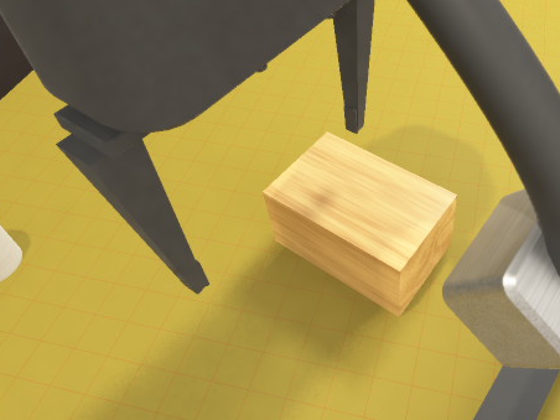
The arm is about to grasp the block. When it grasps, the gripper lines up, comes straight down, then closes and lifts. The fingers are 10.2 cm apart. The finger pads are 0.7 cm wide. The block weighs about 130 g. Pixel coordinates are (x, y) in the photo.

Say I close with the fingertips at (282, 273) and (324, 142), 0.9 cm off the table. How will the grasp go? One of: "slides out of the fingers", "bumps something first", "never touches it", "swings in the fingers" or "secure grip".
slides out of the fingers
